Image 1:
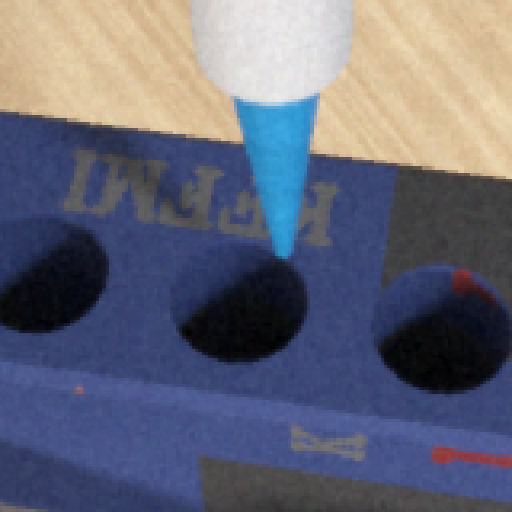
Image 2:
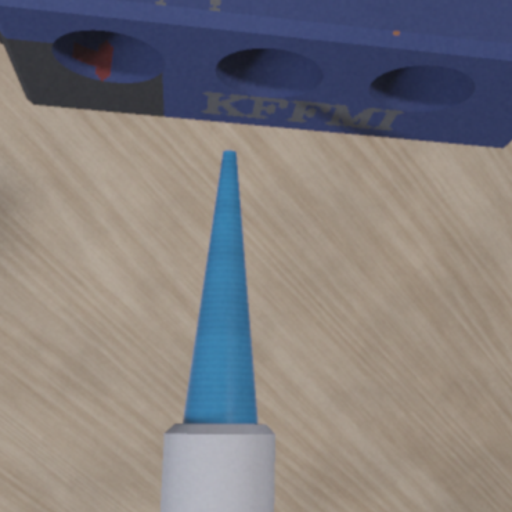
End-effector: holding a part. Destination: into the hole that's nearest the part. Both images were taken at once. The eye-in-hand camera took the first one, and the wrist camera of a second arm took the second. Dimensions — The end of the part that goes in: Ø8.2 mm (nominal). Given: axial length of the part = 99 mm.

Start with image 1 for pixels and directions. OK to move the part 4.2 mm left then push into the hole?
No. Tilt the part's tail end 2° closer to the camera, pivoting on its tip. Then make that move, and guide it straight in.
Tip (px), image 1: x=283, y=249
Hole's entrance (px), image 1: x=238, y=298
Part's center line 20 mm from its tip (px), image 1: x=277, y=126
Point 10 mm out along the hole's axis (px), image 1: x=236, y=250
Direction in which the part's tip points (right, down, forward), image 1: [0.05, 0.56, 0.82]
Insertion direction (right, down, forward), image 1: [0.02, 0.53, 0.85]
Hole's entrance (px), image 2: x=269, y=74
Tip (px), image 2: x=229, y=152
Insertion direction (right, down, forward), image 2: [0.04, -0.95, 0.30]
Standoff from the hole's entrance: 10.4 mm
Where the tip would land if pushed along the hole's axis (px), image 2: x=235, y=73
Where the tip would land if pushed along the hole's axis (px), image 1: x=283, y=300
